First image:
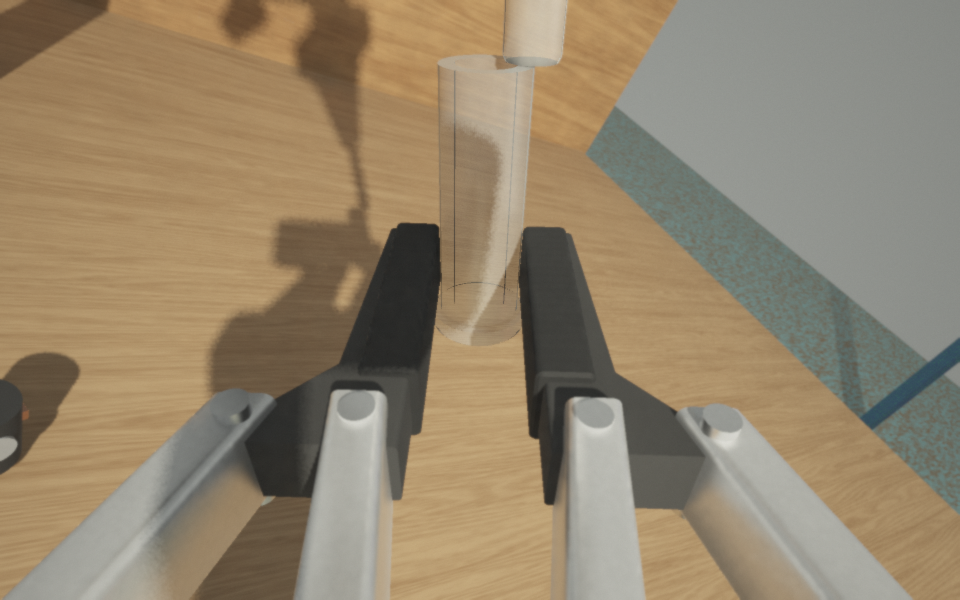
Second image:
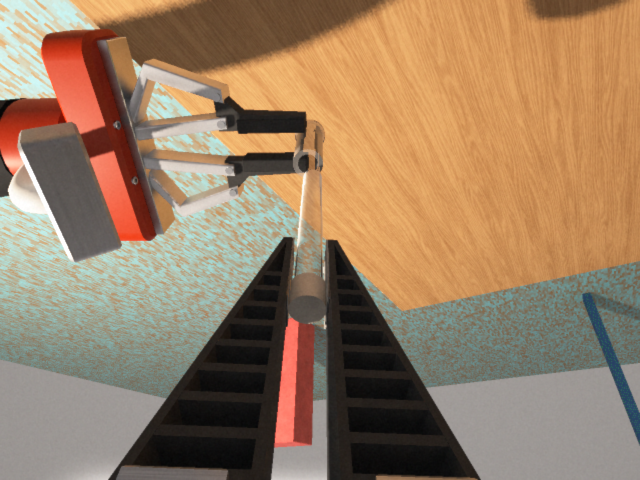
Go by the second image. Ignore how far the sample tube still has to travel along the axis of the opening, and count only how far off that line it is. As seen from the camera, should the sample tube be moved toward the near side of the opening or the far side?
near
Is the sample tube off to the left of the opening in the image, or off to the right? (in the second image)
It's off to the right.
